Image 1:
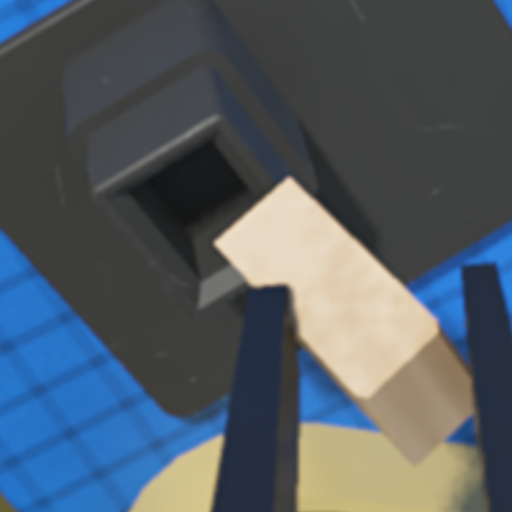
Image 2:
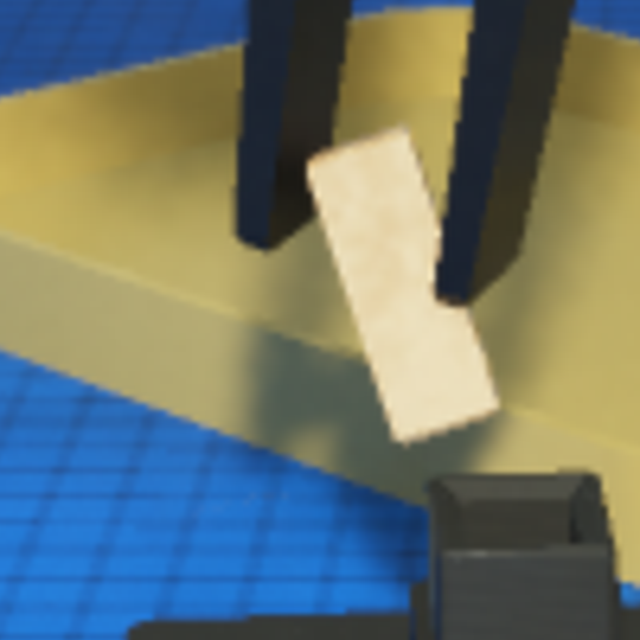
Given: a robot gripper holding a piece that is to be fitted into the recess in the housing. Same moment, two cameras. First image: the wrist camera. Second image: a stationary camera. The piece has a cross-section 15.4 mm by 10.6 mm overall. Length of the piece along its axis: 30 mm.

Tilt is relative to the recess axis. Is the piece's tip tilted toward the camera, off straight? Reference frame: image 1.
Yes.

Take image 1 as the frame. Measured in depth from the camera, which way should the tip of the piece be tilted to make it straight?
Away from the camera

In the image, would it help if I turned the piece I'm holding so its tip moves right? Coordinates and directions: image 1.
Yes

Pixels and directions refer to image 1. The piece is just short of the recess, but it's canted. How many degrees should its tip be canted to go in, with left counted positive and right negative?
-21°

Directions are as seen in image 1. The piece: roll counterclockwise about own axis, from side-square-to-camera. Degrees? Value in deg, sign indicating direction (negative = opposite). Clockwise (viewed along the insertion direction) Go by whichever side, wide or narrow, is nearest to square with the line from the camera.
-4

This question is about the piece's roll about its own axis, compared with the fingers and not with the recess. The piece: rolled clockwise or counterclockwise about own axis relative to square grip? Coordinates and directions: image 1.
Counterclockwise
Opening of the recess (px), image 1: [208, 220]
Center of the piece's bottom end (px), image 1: [278, 245]
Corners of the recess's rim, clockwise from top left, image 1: [127, 199], [213, 147], [285, 241], [203, 291]
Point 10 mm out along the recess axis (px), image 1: [218, 270]
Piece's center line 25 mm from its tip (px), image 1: [403, 373]
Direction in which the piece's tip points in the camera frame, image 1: [-0.60, -0.41, 0.68]
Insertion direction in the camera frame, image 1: [-0.27, -0.42, 0.87]
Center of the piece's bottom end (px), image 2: [449, 421]
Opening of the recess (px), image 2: [519, 510]
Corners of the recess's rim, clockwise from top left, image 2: [459, 484], [570, 481], [582, 537], [467, 541]
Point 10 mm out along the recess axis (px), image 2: [518, 416]
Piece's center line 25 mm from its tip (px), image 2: [371, 185]
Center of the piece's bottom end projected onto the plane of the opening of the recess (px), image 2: [451, 505]
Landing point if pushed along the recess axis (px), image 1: [267, 201]

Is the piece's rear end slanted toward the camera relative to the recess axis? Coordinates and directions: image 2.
No

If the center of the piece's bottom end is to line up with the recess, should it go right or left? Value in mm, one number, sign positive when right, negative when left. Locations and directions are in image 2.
7

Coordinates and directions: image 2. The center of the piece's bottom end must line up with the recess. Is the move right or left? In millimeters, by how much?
Right, 7 mm

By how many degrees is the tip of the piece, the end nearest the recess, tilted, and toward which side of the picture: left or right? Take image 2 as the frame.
18° to the right

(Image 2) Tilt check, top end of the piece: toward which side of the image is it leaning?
Left
